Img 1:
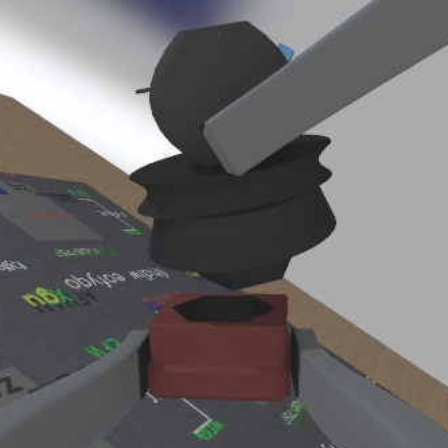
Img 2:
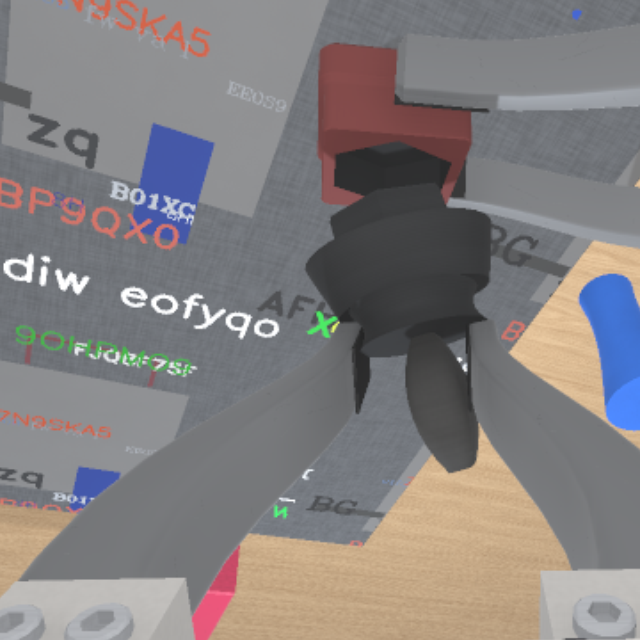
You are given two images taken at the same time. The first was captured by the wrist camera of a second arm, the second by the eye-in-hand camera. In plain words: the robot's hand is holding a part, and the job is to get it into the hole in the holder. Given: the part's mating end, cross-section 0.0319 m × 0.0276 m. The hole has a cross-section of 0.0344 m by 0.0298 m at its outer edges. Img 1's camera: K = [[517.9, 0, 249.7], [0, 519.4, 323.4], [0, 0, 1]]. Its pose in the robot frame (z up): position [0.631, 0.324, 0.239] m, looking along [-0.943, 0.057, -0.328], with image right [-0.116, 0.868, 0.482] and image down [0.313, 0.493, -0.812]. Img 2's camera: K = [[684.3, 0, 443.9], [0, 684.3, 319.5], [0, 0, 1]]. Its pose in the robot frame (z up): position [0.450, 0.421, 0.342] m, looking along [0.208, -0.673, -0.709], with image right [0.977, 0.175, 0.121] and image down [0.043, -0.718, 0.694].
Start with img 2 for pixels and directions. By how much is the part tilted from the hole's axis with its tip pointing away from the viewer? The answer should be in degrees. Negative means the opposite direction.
-7

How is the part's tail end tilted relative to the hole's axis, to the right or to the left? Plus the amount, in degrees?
Right, 16°

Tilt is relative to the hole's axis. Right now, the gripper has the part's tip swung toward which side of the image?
Left

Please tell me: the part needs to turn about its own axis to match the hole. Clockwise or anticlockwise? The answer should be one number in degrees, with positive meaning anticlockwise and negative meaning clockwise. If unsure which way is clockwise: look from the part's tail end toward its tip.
-18

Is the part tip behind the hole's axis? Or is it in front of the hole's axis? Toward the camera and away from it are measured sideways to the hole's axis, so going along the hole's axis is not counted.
In front

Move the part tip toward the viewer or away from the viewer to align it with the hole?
Away

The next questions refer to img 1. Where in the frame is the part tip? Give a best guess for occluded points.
(247, 265)

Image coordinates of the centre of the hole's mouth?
(223, 307)

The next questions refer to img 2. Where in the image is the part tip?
(388, 207)

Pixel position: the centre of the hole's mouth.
(391, 174)

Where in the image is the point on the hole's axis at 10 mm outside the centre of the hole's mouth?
(390, 208)

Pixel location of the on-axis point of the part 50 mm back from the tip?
(444, 400)

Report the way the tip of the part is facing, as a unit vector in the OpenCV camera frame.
[-0.28, -0.95, 0.14]

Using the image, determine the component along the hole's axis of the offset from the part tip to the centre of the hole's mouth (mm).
13.4 mm

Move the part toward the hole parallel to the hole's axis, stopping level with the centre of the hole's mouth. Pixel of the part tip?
(389, 159)

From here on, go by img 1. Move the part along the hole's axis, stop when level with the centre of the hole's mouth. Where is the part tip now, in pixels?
(247, 306)

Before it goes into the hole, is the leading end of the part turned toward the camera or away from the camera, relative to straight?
away

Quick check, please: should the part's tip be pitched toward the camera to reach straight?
Yes

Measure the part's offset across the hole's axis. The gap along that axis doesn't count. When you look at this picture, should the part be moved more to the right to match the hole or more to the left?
left

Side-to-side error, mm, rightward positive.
7.8 mm
